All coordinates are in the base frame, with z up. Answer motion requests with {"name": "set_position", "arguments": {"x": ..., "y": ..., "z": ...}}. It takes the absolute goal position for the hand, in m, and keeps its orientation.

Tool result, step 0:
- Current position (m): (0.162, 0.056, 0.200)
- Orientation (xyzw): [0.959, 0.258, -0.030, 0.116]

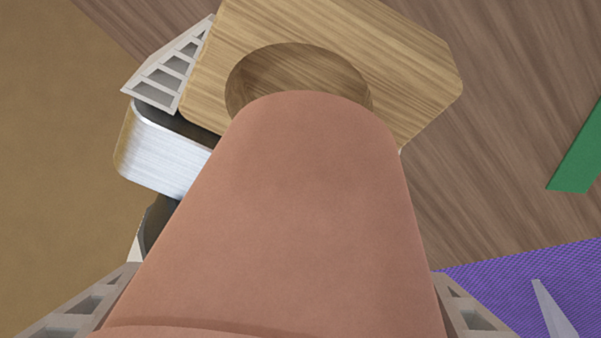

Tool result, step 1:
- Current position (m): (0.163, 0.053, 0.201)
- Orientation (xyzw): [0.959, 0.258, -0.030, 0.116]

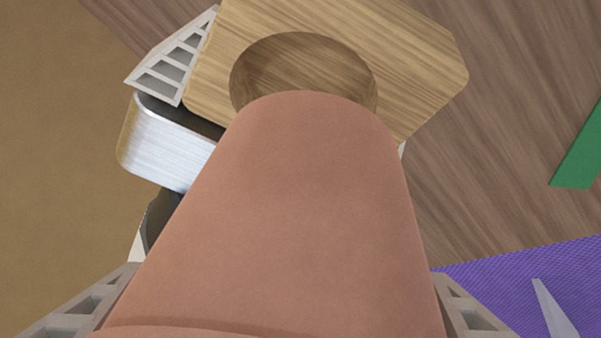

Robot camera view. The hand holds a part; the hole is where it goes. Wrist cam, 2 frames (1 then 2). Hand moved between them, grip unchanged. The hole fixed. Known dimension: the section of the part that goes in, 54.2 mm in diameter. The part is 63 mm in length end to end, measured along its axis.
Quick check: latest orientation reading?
[0.959, 0.258, -0.030, 0.116]
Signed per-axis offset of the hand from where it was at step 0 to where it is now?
(0.001, -0.003, 0.001)
